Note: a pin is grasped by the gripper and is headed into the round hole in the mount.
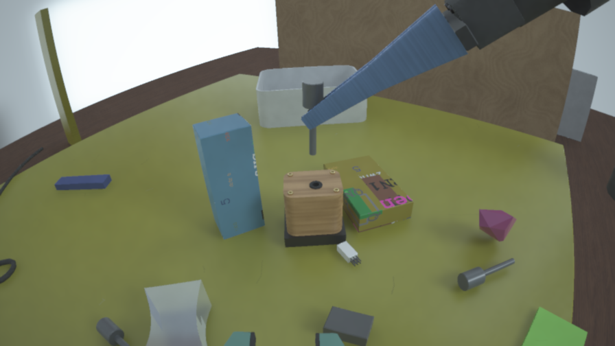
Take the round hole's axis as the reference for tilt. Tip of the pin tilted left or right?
Left

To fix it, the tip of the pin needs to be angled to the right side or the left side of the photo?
It needs to be angled to the right side.

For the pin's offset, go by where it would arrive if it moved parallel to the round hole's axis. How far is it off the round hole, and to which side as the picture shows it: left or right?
1 mm to the left

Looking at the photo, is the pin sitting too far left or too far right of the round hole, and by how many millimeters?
Too far left, 1 mm

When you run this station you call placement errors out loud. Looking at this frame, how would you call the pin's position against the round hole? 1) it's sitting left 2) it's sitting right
1
